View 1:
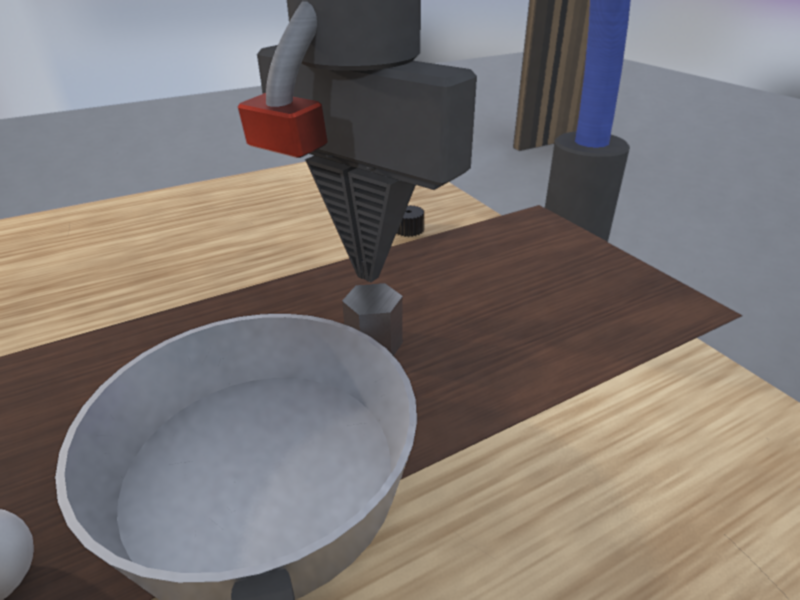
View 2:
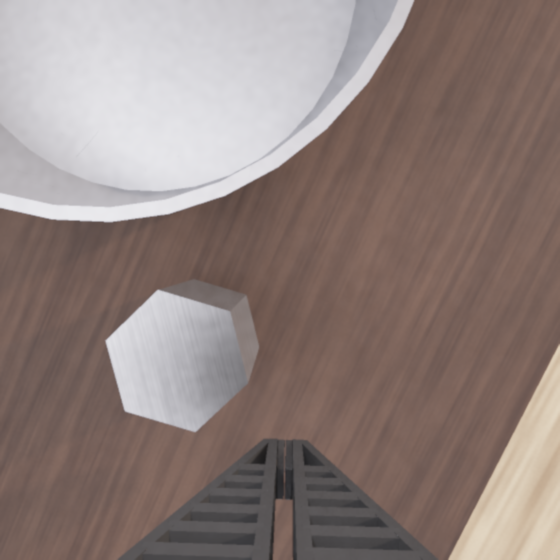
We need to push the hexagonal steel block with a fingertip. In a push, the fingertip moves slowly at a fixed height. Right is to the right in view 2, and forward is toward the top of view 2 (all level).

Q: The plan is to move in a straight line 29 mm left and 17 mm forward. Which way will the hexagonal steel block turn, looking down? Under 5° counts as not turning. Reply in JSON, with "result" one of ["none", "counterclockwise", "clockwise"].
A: {"result": "clockwise"}

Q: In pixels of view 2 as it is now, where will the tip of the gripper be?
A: (186, 397)

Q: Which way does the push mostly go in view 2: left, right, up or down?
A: left

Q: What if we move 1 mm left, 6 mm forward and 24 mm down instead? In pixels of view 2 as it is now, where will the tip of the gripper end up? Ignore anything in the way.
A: (284, 403)

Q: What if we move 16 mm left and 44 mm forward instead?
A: (229, 309)

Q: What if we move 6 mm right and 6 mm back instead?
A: (303, 474)

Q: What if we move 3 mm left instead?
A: (274, 453)

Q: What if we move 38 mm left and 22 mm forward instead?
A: (158, 380)

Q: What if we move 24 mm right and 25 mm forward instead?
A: (365, 371)

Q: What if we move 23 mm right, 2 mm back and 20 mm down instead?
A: (350, 430)

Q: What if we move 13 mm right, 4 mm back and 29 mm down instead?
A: (321, 425)
